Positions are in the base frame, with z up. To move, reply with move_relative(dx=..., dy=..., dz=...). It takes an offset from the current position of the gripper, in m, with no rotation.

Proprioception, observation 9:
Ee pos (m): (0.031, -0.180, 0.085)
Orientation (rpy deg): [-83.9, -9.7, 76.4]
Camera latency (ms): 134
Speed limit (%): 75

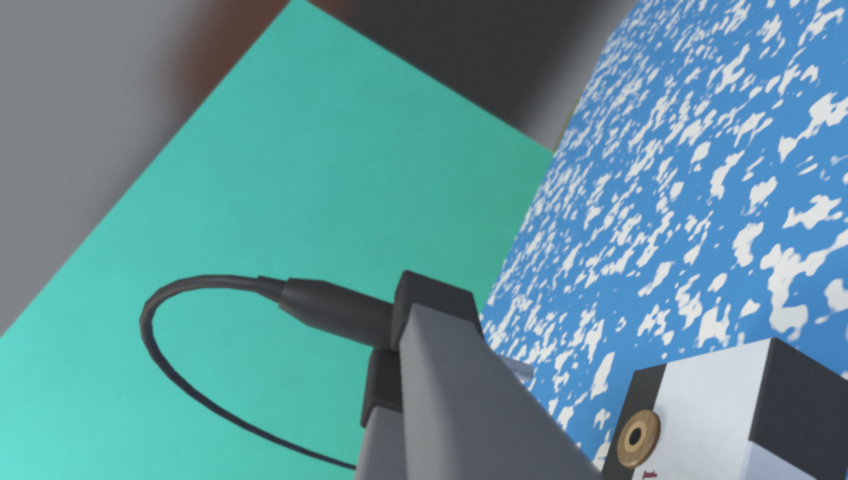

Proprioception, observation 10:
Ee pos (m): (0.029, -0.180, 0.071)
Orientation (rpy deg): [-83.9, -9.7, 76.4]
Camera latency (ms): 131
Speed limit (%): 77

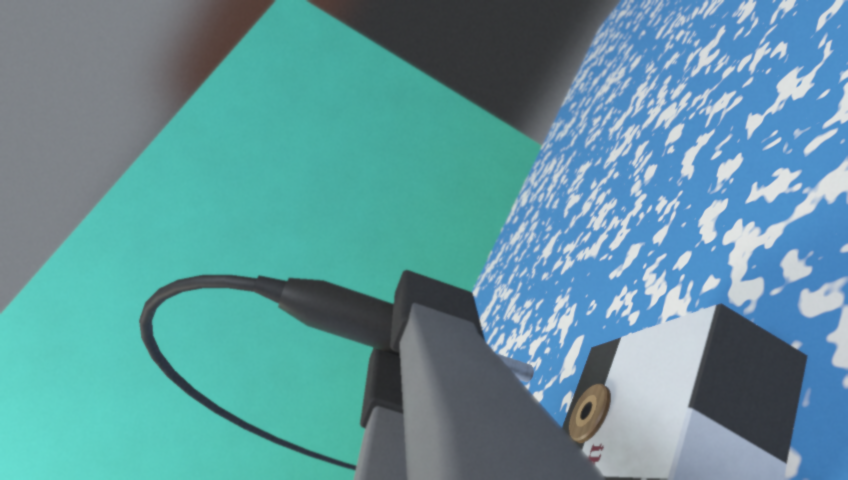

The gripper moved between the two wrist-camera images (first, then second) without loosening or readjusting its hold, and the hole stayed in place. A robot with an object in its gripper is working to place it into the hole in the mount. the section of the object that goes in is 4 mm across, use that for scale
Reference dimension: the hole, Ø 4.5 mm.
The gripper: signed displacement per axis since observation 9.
(-0.002, 0.000, -0.014)

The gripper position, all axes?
(0.029, -0.180, 0.071)
